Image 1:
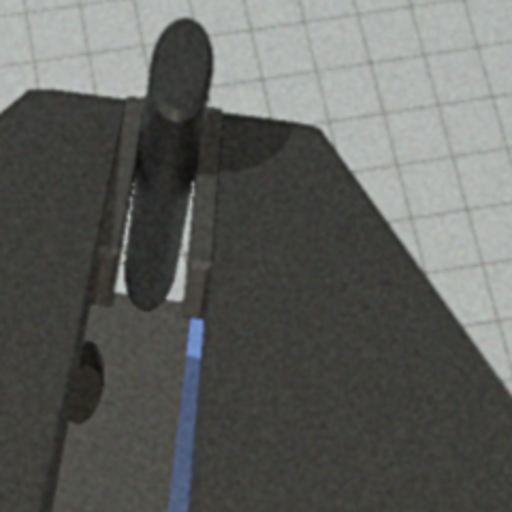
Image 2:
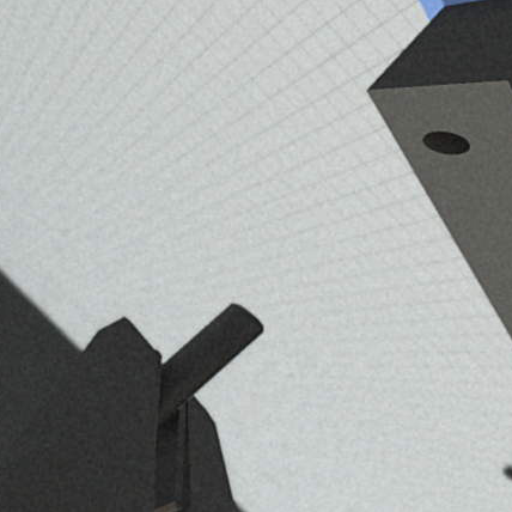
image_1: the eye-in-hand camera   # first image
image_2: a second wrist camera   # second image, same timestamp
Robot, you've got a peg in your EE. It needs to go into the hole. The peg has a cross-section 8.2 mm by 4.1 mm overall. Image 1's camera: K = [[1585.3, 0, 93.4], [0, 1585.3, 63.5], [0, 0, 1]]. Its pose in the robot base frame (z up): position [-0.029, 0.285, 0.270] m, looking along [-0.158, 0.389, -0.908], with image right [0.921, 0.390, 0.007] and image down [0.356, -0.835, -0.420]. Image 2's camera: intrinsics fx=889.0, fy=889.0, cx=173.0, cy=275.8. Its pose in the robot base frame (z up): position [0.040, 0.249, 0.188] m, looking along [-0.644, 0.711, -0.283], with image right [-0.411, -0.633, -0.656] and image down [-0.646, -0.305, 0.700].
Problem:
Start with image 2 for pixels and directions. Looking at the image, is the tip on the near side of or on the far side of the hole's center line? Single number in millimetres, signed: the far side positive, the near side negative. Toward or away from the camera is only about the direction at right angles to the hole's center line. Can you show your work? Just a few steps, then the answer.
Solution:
Image 2: tip at (249, 315), hole at (445, 143)
Image 1: tip at (150, 266), hole at (82, 381)
Let g be the gap along the axis, d the offset away from image 2's camera, and s the offset to the right in image 2
s ≈ -4.5 mm
In image 2 it looks 30.7 mm out along the axis: 0.83 g + 0.56 d + 0.01 s = 30.7
In image 1 it looks 8.6 mm out along the axis: 0.23 g + 0.88 d - 0.42 s = 8.6
Solving: g = 38.7 mm, d = -2.5 mm
Final answer: -2.5

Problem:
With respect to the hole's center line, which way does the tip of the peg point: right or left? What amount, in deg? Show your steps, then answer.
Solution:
Tip at (249, 315)
10 mm back along its center line: (190, 368)
If it were straight, that would be at (198, 373)
The difference has a component of 9.7 px left
At about 8.15 px/mm, that's 9.7 / 8.15 = 1.2 mm
Its back end leans asin(1.2 / 10) = 7° that way, so its tip points right
Final answer: Right, 7 deg

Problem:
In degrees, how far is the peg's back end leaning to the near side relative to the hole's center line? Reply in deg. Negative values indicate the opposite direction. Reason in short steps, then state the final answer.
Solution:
If it were straight, the peg would be seen about 72° from end-on
It's seen about 81° from end-on
Its back end leans 81 - 72 = 9° to the far side, so its tip points to the near side
Final answer: -9
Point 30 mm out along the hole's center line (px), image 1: (82, 294)
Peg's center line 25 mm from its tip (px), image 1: (180, 78)
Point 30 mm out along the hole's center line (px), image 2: (314, 294)
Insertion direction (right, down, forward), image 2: [0.66, -0.70, 0.28]
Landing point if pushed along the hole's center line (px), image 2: (428, 114)
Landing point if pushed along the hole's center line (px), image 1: (135, 386)
